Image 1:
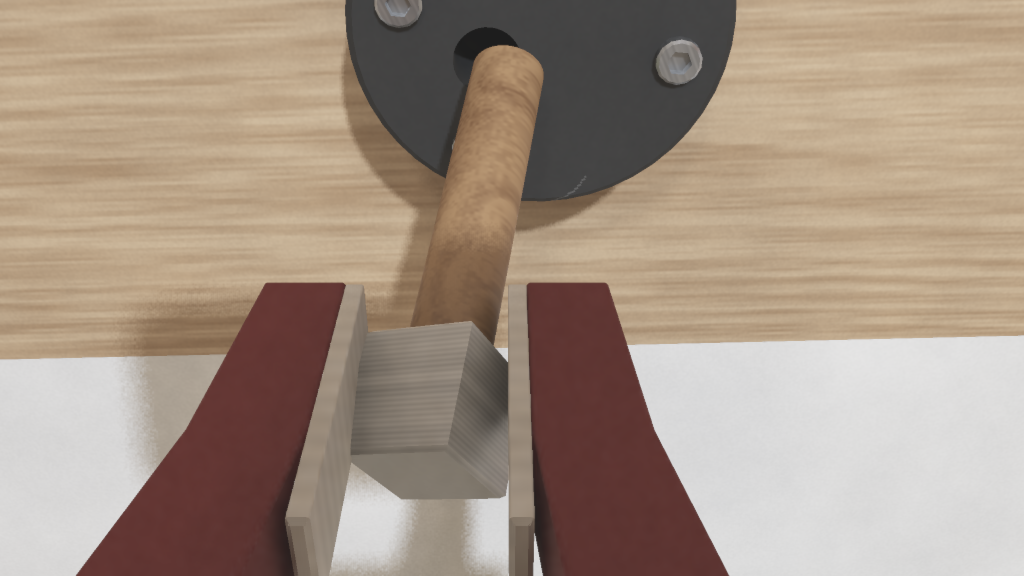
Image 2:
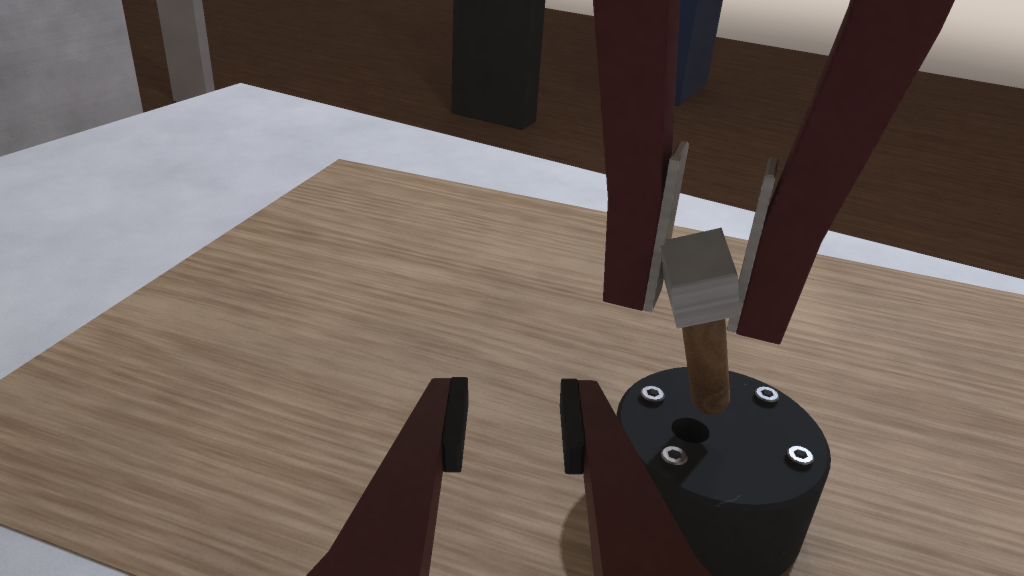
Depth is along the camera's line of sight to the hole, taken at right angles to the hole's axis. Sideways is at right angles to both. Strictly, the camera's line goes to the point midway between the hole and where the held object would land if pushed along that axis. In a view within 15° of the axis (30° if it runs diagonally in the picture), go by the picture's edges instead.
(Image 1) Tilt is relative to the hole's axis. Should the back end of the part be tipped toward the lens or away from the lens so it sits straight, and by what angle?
Toward the lens, 26°
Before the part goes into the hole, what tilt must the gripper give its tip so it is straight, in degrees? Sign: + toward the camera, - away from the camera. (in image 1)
-26°
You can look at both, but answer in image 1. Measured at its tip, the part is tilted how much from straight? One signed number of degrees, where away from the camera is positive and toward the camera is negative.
-26°
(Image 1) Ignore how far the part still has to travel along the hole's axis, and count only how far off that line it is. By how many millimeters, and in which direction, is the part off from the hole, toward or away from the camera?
2.2 mm toward the camera
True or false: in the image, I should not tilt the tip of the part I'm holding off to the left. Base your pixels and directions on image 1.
False
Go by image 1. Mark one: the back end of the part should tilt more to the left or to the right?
right
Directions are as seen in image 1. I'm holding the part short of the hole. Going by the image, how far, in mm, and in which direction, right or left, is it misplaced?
3.0 mm, right
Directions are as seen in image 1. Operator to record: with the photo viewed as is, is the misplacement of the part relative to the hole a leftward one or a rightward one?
Rightward
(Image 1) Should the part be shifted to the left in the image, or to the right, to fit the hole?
It should be shifted to the left.
